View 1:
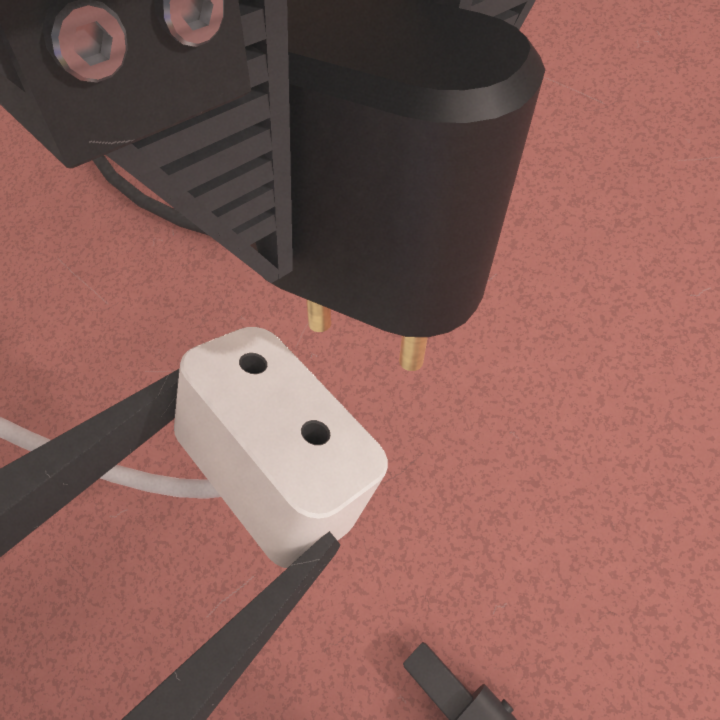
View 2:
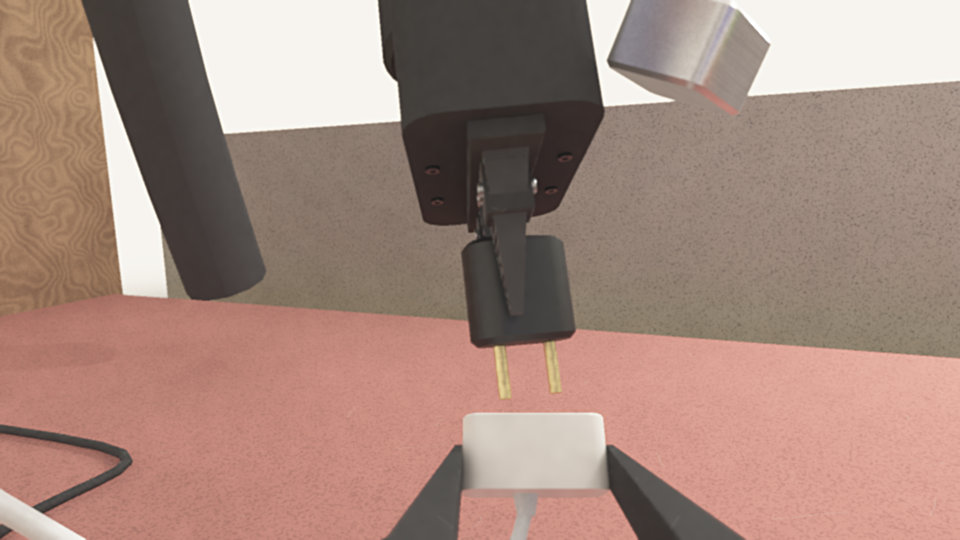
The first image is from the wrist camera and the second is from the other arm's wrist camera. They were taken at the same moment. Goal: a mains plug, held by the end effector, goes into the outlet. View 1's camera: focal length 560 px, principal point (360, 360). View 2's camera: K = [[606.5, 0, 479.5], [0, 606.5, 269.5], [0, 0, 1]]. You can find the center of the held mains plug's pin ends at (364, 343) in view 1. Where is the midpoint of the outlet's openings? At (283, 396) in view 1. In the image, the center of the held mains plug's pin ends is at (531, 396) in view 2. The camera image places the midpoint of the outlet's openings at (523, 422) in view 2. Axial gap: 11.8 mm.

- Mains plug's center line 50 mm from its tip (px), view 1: (373, 69)
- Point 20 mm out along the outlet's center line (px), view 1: (307, 321)
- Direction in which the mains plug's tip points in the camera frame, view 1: [-0.01, 0.60, 0.80]
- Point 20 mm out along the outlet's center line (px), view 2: (521, 360)
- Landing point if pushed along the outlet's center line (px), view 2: (532, 431)
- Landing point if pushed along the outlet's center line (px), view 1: (347, 383)
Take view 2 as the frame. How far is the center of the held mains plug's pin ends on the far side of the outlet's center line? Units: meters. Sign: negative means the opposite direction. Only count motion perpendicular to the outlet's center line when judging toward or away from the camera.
0.0136
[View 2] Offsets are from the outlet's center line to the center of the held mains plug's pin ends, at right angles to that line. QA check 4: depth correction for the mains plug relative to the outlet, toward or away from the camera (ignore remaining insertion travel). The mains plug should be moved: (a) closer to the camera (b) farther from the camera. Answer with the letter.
a
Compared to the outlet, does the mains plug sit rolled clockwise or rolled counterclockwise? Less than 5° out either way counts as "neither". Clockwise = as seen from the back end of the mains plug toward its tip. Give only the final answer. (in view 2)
Counterclockwise
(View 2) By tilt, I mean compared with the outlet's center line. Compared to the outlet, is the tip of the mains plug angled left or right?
Right.
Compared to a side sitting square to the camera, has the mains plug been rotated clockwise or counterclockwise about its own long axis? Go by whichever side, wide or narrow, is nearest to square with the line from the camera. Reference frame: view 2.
Counterclockwise
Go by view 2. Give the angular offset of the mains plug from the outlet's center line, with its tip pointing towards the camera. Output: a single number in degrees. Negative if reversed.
-16
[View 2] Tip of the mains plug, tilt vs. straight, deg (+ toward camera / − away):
-16°
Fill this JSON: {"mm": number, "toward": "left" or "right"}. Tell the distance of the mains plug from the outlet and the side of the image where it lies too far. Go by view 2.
{"mm": 2.8, "toward": "right"}
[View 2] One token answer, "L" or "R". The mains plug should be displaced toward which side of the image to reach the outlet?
L
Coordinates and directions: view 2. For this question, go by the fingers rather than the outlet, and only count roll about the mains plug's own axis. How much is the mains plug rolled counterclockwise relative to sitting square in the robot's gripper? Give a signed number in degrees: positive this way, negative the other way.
19
